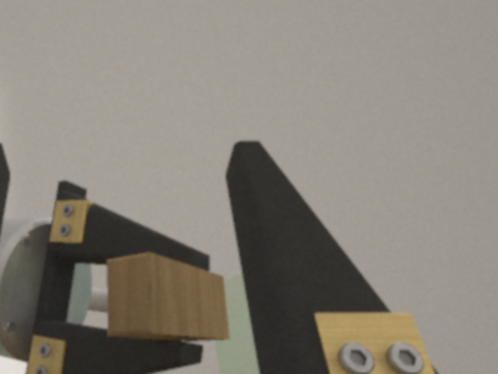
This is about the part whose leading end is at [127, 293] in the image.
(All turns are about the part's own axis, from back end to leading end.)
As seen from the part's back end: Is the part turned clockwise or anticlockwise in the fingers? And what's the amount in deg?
10.7° clockwise
